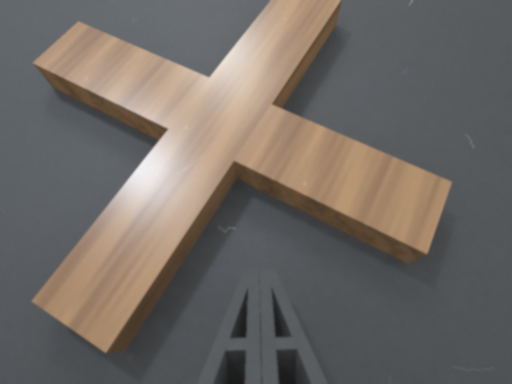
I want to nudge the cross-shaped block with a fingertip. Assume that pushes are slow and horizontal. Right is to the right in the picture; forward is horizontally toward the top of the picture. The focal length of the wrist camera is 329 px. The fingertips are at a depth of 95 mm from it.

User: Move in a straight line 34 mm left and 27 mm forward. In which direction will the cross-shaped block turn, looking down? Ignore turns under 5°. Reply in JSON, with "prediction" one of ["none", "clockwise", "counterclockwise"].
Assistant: {"prediction": "clockwise"}
